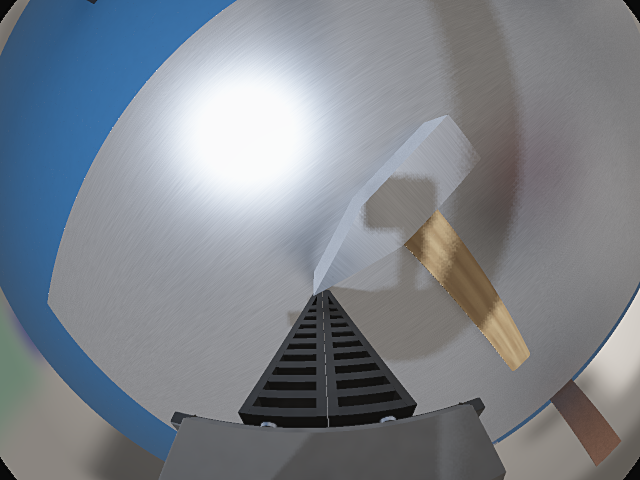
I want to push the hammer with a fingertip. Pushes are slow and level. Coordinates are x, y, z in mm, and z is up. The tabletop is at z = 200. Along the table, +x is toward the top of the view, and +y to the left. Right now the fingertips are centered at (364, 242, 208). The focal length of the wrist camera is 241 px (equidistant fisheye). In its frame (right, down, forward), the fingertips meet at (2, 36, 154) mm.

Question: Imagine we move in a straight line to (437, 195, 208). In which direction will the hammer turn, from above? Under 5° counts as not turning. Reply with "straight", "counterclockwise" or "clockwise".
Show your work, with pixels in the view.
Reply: The push goes from (322, 296) to (403, 183).
In the view, it goes mostly up.
The center of mass is at (414, 213). Projected to the push's height, it's at (410, 210).
The push's line passes left of the center of mass.
Pushing up, left of the center of mass, turns it clockwise.
Answer: clockwise

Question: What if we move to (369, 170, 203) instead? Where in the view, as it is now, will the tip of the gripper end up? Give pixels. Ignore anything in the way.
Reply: (423, 282)

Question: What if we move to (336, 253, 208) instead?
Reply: (305, 329)

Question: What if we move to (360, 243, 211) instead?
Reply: (320, 303)
